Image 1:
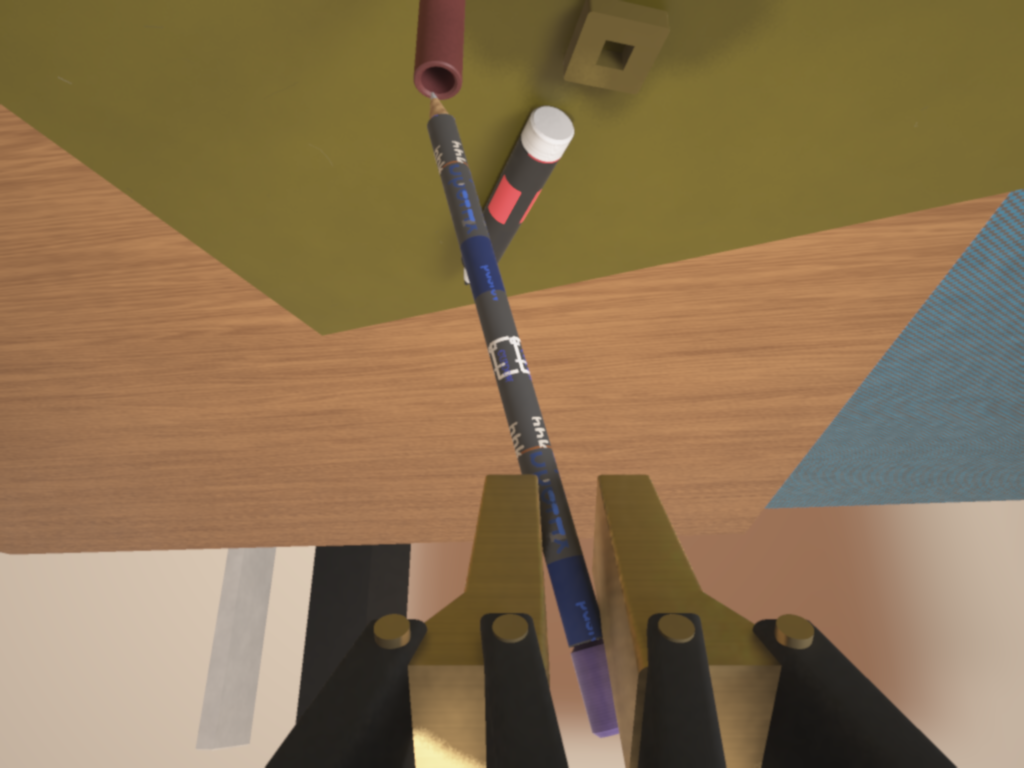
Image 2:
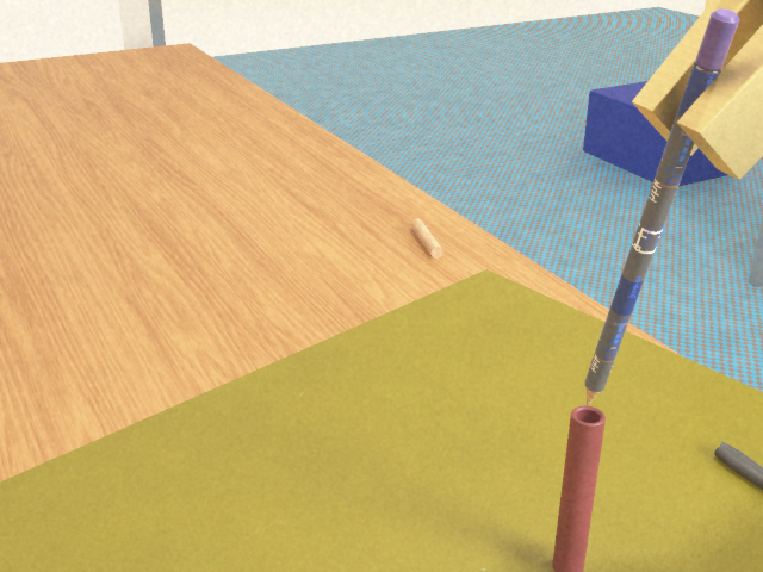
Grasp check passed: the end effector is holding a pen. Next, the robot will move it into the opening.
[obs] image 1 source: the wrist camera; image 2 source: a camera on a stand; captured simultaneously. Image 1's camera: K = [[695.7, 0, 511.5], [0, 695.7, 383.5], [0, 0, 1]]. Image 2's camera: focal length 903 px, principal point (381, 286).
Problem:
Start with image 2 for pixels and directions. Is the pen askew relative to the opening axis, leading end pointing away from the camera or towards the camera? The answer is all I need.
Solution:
away
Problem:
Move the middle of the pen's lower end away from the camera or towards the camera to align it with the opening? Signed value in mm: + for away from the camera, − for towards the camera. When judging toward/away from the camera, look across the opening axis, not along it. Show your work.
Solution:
Image 2: leading end at (587, 404), opening at (588, 414)
Image 1: leading end at (432, 93), opening at (437, 82)
Let g be the gap along the axis, d the offset away from image 2's camera, and s the offset to the right in image 2
s ≈ -0.8 mm
In image 2 it looks 3.6 mm out along the axis: 0.82 g + 0.57 d = 3.6
In image 1 it looks -1.2 mm across the axis (right is positive): -0.89 d + 0.46 s = -1.2
Solving: g = 3.7 mm, d = 0.9 mm
Final answer: -0.9
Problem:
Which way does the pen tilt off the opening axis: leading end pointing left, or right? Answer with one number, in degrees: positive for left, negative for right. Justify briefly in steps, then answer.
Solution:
Leading end at (587, 404)
50 mm back along its center line: (623, 303)
If it were straight, that would be at (603, 282)
The difference has a component of 22.2 px right
At about 3.1 px/mm, that's 22.2 / 3.1 = 7.2 mm
Its tail end leans asin(7.2 / 50) = 8° that way, so its leading end points left
Final answer: 8
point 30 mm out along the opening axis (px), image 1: (432, 175)
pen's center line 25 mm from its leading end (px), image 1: (453, 169)
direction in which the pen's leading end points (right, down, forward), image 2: [-0.09, 0.75, 0.66]
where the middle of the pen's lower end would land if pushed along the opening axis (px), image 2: (586, 413)
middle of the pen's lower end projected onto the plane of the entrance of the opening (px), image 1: (433, 82)
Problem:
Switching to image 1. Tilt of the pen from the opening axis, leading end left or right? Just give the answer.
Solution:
left
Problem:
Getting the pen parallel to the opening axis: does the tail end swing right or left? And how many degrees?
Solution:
14° left
